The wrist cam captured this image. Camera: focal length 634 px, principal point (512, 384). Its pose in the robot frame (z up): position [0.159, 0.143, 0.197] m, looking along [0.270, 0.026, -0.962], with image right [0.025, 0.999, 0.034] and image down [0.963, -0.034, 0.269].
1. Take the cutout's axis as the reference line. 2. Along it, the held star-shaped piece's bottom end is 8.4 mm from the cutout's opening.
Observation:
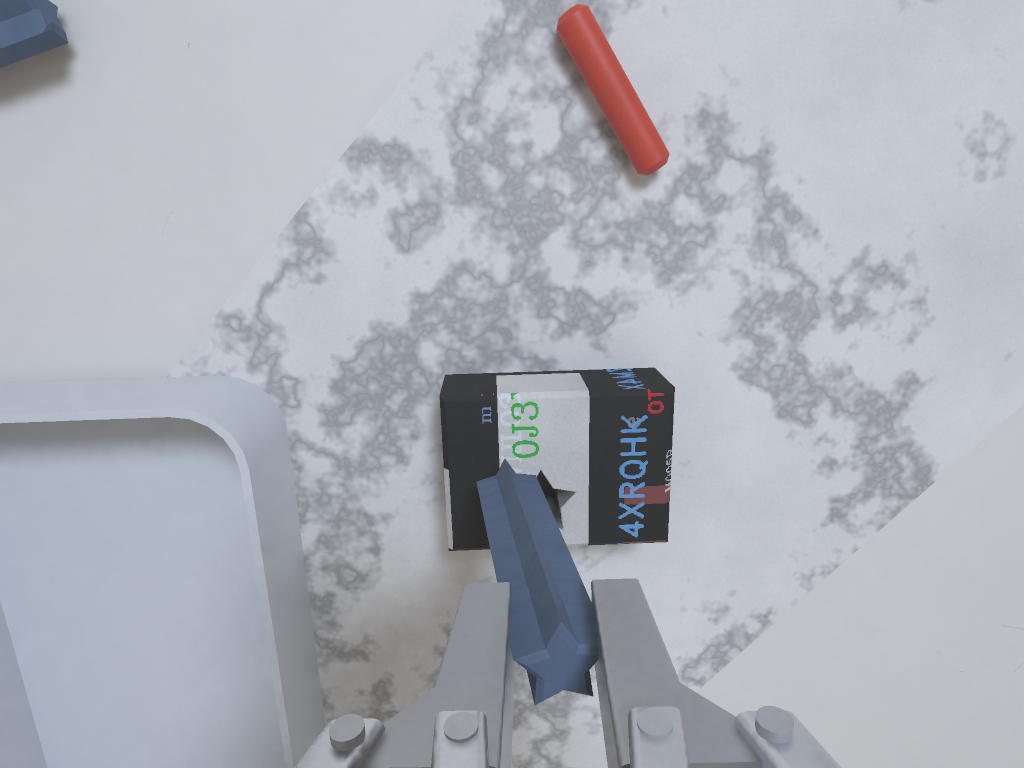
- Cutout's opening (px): (541, 504)
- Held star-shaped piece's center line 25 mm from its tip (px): (519, 527)
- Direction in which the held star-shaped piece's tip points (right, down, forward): [-0.14, -0.26, 0.96]
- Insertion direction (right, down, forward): [-0.03, -0.27, 0.96]
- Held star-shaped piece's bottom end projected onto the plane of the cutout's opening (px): (505, 473)
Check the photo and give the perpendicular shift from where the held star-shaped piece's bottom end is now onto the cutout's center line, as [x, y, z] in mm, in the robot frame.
[10.3, 10.4, 0.0]
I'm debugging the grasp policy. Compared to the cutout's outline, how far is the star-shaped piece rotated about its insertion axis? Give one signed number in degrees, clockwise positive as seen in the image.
-2°
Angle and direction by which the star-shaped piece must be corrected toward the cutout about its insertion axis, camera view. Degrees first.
2° clockwise
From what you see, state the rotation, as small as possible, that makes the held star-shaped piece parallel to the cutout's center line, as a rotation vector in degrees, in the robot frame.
[6, 0, 0]
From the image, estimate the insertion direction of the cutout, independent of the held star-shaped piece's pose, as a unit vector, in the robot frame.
[0.00, 0.00, -1.00]
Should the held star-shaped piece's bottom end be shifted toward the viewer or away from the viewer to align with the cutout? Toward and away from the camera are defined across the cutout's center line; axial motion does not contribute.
Away
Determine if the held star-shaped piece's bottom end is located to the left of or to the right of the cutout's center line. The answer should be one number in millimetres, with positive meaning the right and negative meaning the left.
-9
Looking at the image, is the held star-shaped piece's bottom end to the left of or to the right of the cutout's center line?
Left
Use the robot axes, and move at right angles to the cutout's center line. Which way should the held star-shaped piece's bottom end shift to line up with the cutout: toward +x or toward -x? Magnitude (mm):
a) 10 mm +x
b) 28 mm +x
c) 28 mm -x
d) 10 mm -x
a
